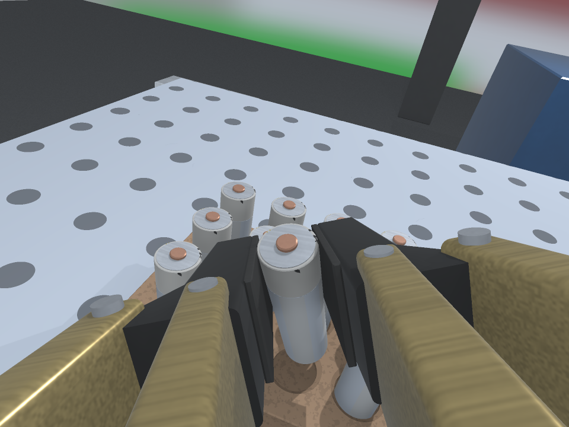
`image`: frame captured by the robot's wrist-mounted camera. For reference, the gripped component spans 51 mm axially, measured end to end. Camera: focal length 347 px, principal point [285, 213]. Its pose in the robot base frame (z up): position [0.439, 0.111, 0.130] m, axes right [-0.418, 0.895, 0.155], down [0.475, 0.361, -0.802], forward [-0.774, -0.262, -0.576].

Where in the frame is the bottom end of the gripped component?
[305, 342]
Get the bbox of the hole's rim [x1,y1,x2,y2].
[272, 345, 317, 389]
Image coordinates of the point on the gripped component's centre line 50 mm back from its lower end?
[287, 244]
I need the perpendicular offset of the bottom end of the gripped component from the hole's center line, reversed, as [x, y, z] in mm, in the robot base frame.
[2.8, -0.7, 0.0]
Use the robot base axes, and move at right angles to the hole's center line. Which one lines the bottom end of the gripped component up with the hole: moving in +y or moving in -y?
-y
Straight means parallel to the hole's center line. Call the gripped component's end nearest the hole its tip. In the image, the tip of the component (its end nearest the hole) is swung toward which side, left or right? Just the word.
right
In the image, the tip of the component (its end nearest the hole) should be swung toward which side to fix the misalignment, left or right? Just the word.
left
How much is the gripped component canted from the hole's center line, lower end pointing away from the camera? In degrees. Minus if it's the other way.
13.7
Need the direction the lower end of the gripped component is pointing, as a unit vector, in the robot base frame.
[-0.26, 0.19, -0.95]
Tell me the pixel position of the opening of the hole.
[295, 366]
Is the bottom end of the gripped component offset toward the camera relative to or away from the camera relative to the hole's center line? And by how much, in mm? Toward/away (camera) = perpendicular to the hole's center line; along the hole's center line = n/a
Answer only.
Away, 3 mm
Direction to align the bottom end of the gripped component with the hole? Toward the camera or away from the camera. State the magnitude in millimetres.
Toward, 3 mm
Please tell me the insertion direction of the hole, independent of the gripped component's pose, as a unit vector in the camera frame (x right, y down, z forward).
[-0.16, 0.80, 0.58]
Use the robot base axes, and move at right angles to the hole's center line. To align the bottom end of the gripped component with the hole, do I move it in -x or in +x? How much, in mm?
+x, 3 mm
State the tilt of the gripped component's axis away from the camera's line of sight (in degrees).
25.3°
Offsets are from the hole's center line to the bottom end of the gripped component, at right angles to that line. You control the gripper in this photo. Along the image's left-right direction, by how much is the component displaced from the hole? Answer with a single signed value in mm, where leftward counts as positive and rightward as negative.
-1 mm
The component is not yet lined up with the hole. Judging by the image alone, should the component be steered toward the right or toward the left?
Toward the left
